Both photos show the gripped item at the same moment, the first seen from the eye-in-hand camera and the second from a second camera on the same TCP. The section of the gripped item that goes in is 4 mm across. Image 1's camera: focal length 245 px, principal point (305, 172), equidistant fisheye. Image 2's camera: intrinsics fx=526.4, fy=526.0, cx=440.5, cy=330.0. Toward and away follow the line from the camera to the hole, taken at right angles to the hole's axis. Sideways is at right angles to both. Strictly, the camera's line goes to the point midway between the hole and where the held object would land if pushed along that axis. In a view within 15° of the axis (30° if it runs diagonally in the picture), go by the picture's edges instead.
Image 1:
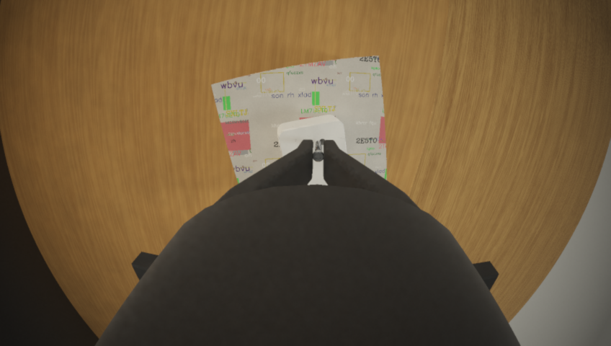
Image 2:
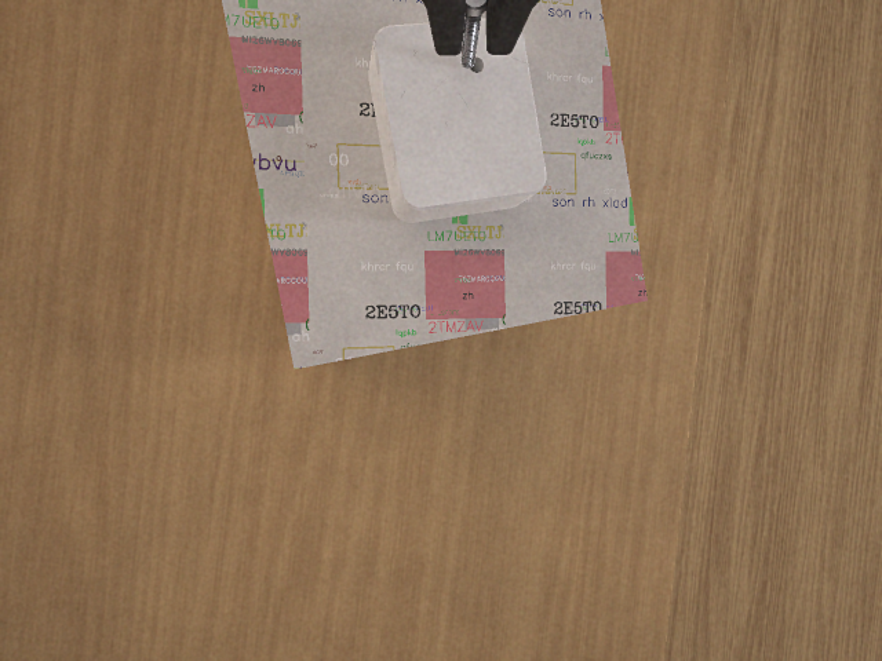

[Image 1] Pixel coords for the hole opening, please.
(322, 141)
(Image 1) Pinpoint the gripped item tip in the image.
(318, 143)
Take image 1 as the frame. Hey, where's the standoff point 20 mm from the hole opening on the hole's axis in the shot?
(329, 151)
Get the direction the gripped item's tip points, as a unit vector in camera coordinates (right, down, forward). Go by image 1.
[0.05, -0.38, 0.93]
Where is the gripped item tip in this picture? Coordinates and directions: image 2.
(467, 62)
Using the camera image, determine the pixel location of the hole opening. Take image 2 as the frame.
(476, 64)
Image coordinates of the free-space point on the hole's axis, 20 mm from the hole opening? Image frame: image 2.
(497, 26)
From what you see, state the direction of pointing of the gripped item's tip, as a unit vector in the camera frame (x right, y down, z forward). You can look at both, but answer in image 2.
[-0.01, 0.02, 1.00]
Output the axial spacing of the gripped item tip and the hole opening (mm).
1.6 mm
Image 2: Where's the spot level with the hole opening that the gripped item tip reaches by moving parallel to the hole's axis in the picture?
(466, 64)
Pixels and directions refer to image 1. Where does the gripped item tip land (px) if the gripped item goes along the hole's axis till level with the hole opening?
(318, 142)
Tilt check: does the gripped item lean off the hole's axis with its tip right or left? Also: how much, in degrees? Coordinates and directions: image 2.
Right, 11°
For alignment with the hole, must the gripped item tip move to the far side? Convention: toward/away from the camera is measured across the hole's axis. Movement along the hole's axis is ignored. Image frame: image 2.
Yes
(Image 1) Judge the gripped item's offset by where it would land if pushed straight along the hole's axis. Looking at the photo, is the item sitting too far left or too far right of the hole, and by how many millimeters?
Too far left, 3.0 mm
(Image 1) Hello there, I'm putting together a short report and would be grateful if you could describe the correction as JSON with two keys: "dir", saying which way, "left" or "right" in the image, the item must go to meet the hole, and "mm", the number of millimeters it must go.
{"dir": "right", "mm": 3.0}
